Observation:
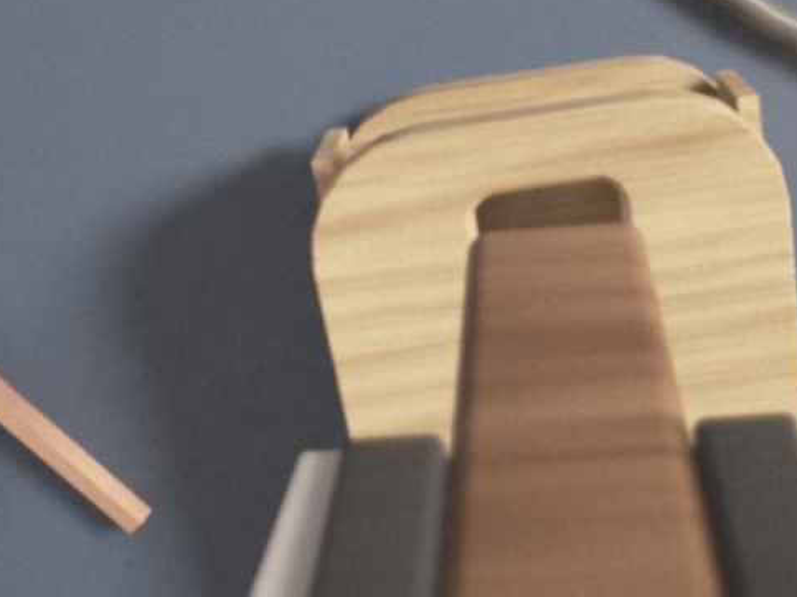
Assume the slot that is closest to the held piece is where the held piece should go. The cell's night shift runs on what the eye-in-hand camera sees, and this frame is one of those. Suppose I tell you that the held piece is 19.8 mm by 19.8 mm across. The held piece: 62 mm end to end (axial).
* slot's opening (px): (554, 259)
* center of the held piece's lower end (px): (559, 305)
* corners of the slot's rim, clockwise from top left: (468, 200), (620, 177), (637, 317), (491, 338)
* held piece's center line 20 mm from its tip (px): (566, 404)
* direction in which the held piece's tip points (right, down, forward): [0.00, -0.40, 0.92]
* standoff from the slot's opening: 41.9 mm
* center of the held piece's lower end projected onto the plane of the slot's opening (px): (543, 192)

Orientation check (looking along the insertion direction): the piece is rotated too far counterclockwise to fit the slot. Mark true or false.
False

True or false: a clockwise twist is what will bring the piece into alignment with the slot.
False

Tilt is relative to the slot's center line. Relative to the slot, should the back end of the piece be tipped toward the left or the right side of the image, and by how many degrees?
Toward the right side, 2.1 degrees

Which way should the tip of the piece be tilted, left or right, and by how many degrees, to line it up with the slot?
Left, 2.1 degrees

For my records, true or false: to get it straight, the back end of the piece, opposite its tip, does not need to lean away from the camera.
True

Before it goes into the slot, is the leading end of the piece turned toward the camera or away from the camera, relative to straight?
toward

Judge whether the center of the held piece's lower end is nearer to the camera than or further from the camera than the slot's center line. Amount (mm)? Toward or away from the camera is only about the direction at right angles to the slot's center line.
10.7 mm nearer

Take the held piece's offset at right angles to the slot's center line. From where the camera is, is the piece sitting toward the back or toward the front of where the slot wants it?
front
